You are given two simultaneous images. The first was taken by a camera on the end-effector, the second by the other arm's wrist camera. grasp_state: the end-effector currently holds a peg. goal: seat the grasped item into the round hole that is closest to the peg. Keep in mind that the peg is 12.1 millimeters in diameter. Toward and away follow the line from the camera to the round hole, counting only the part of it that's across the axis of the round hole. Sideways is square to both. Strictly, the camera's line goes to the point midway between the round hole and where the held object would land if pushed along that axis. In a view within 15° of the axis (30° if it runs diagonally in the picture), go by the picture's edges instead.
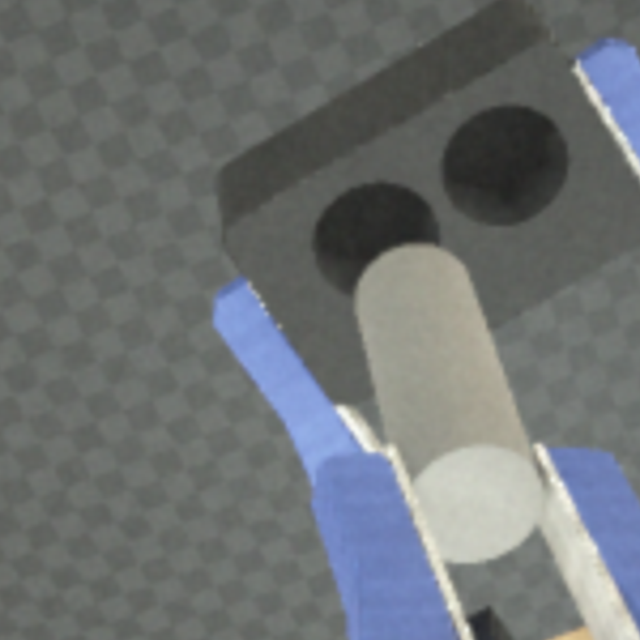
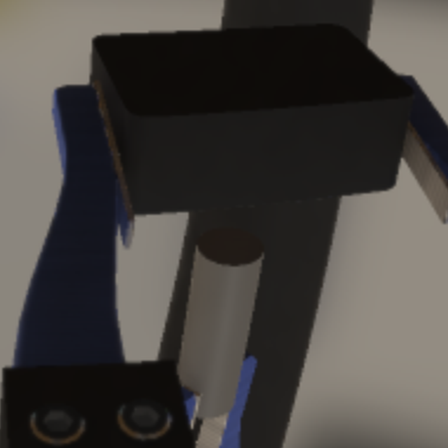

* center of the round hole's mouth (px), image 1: (376, 241)
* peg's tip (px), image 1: (413, 297)
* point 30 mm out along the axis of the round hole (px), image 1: (416, 375)
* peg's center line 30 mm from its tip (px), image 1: (461, 460)
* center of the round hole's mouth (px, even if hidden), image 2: (272, 143)
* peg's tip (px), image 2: (230, 246)
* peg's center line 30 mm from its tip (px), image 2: (209, 372)
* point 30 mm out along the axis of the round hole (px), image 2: (247, 290)
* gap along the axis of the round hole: 22.7 mm
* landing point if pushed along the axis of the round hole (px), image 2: (247, 133)
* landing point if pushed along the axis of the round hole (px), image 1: (383, 202)
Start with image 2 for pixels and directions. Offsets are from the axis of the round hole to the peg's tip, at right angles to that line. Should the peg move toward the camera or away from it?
toward
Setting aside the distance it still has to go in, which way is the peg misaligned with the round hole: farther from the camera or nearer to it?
Farther
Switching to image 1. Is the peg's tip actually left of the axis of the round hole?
no
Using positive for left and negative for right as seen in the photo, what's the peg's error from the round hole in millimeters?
-2.1 mm
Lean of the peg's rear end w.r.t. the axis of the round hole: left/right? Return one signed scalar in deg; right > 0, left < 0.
0
